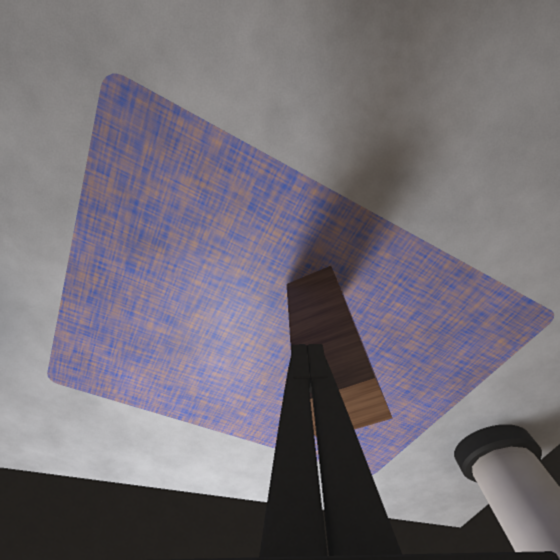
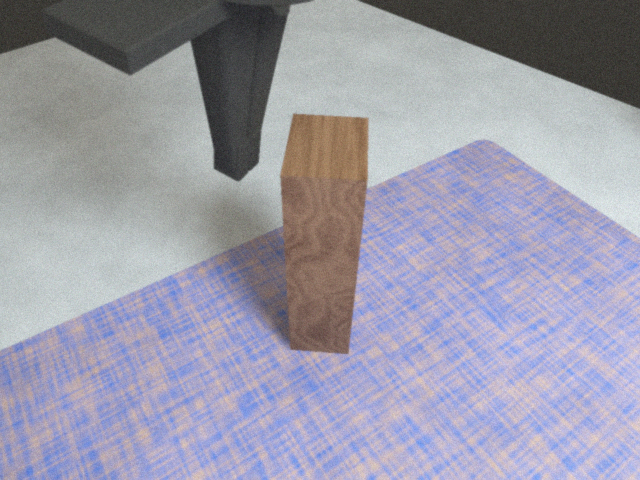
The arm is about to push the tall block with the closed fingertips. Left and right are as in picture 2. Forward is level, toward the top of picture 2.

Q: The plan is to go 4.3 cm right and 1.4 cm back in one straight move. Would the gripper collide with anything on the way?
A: Yes.
